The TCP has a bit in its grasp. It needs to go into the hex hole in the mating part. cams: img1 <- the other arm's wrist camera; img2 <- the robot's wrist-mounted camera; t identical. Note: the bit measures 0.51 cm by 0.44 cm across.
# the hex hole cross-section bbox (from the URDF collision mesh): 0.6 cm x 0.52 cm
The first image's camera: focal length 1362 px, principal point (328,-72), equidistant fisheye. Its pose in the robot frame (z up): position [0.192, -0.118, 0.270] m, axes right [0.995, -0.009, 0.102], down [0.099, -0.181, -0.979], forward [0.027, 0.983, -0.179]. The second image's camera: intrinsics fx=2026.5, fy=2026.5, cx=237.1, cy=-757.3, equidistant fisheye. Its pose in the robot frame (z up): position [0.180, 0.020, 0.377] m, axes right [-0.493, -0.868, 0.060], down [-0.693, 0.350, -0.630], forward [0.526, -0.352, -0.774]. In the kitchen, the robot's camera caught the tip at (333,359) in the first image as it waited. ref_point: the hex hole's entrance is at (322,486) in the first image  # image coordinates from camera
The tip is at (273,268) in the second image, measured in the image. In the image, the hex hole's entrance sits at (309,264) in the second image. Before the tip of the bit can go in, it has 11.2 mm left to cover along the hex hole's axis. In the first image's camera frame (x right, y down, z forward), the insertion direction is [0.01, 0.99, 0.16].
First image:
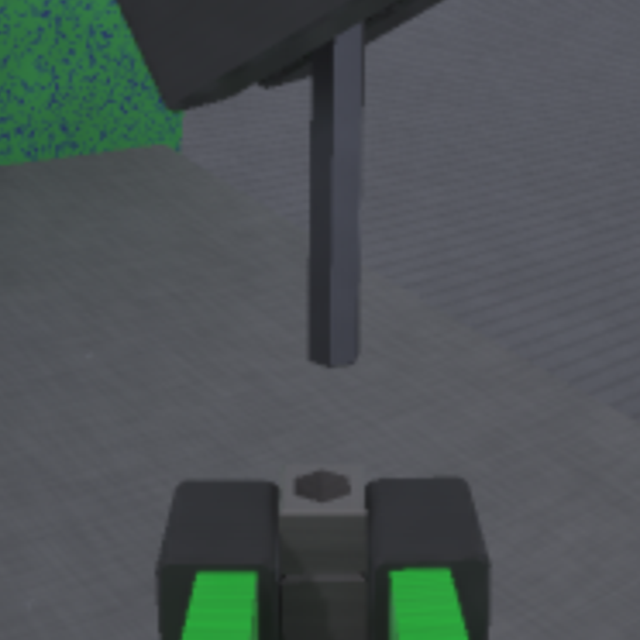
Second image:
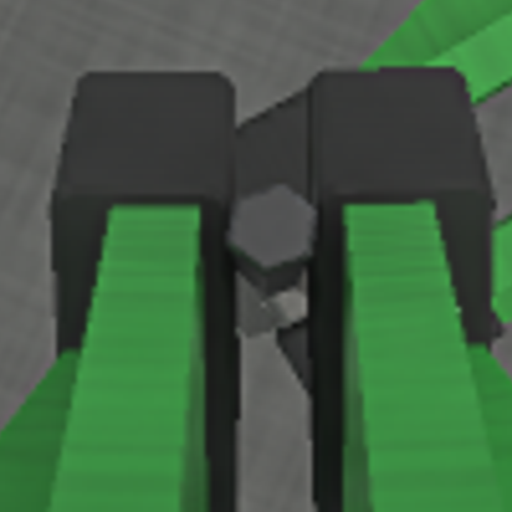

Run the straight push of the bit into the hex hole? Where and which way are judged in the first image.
Not yet. Tilt the bit's tail end 6° towards the camera, pivoting on its tip. Turn it 9° counterclockwise, as seen from its tail end. Move the bit 1.2 mm left and 4.3 mm towards the camera. Then guide it straight in.
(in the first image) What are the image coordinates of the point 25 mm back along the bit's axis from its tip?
(337,94)
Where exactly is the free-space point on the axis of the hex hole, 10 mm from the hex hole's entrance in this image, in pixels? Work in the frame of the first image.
(320,393)
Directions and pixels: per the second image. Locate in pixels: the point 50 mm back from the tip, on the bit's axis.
(272,239)
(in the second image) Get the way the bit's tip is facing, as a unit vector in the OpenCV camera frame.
[0.02, 0.51, 0.86]
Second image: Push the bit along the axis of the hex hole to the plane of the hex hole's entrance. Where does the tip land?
(259,276)
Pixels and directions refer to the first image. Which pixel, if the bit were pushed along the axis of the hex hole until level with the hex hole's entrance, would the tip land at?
(334,462)
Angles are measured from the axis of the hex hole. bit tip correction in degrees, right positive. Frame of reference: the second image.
-6
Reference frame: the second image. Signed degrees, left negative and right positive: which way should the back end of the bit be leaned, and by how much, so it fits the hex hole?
+6°
